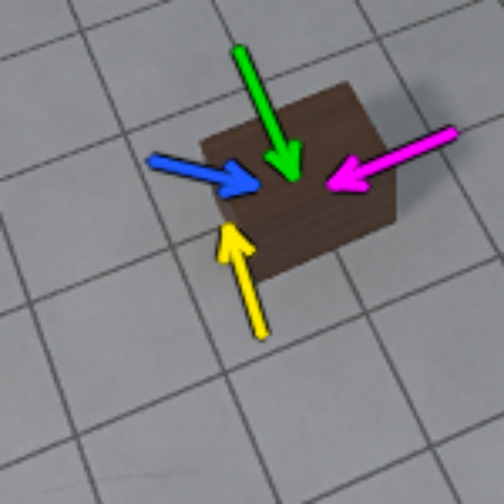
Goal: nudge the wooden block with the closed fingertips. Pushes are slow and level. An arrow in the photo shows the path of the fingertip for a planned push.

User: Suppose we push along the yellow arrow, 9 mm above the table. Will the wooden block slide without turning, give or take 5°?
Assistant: No.
